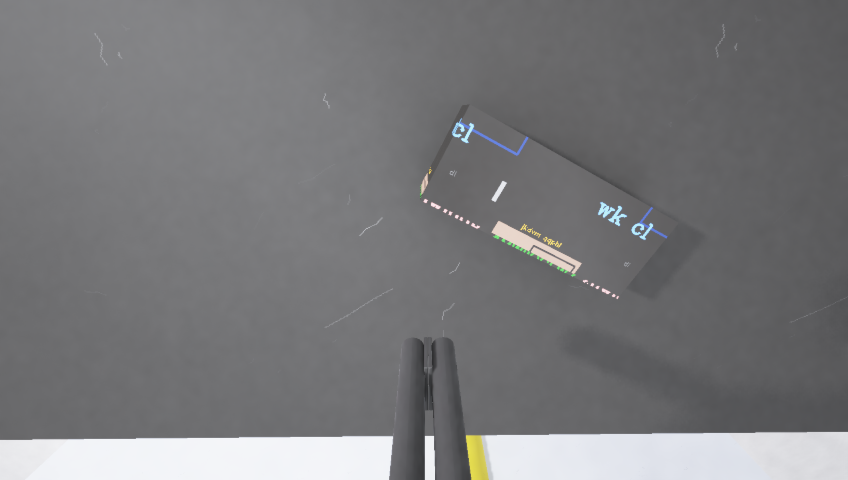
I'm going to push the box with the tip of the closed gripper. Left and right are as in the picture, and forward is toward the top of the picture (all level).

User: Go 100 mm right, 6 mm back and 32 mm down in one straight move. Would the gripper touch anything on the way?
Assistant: No.
